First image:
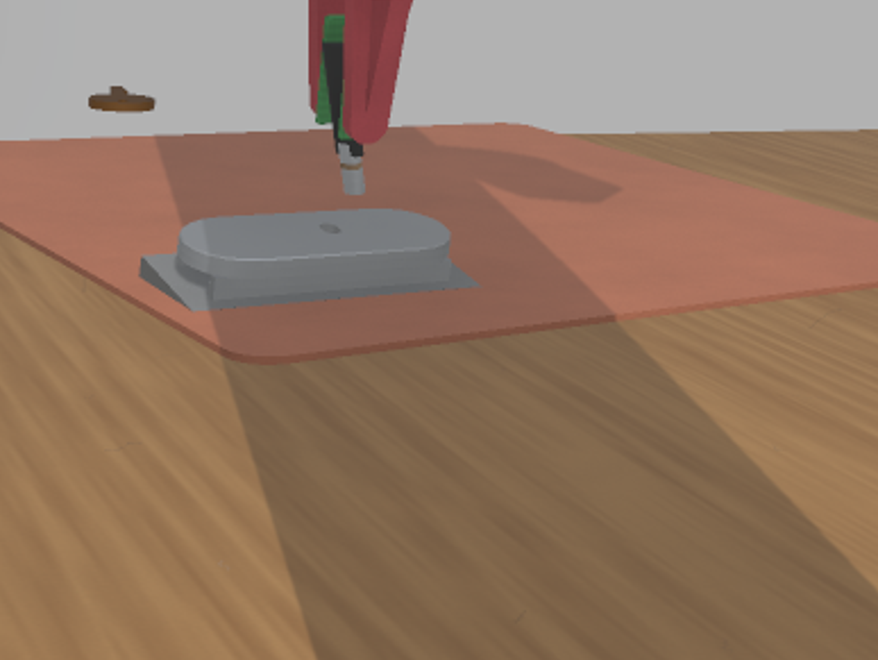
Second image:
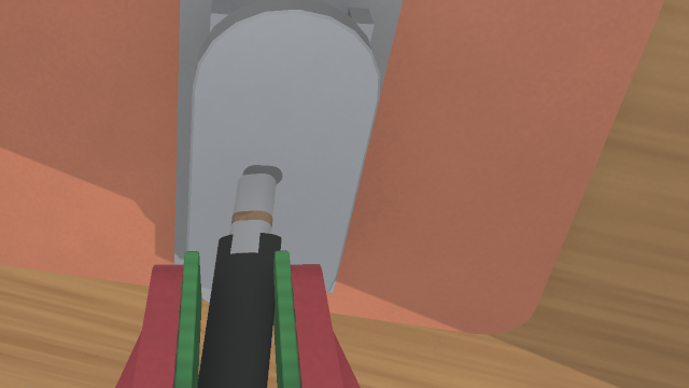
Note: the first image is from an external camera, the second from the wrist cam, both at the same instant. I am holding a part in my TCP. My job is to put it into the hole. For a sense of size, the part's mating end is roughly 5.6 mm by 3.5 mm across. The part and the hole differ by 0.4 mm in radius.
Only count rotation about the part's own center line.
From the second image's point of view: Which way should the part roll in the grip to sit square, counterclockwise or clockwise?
Clockwise

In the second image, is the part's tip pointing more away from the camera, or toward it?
Away

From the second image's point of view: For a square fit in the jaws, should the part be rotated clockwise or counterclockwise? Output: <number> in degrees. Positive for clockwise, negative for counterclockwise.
+16
